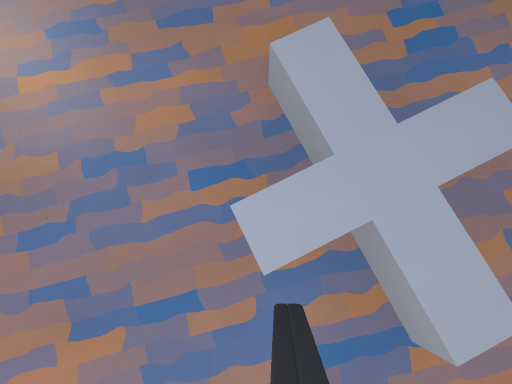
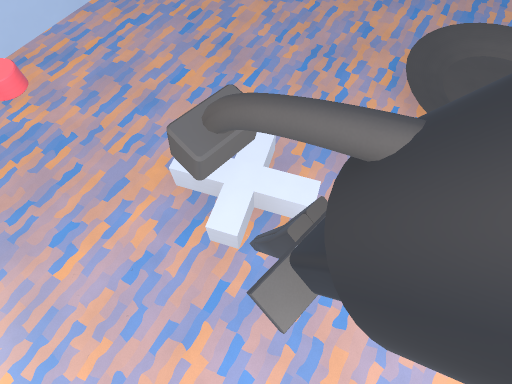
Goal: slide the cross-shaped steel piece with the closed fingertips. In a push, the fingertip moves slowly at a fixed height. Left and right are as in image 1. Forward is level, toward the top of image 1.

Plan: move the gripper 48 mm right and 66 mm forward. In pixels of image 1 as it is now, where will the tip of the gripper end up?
[400, 142]

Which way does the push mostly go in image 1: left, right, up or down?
up

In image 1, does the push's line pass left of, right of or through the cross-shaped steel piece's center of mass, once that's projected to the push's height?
Through it

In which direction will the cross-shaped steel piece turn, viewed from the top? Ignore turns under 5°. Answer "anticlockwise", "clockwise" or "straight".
straight
